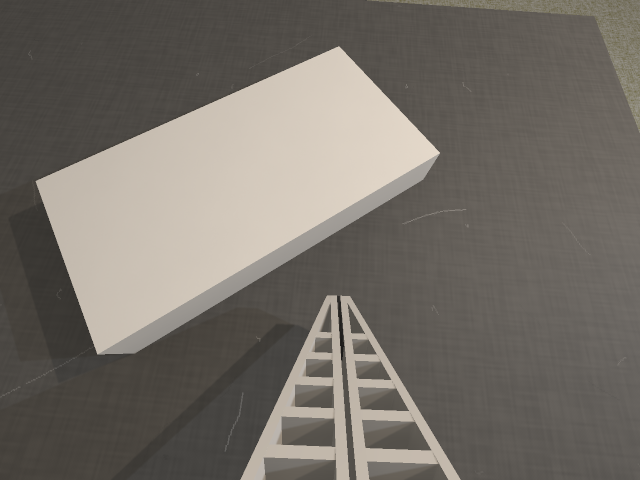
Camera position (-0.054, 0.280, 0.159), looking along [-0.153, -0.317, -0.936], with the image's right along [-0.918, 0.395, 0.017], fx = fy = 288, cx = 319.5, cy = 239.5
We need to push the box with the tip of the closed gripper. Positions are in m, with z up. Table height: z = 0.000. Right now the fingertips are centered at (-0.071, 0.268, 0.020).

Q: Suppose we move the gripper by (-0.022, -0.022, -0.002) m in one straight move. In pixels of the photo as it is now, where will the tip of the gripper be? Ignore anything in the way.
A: (358, 251)

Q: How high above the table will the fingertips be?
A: 0.018 m

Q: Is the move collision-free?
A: Yes

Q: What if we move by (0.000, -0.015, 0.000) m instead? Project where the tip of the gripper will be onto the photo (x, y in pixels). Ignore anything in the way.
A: (325, 280)
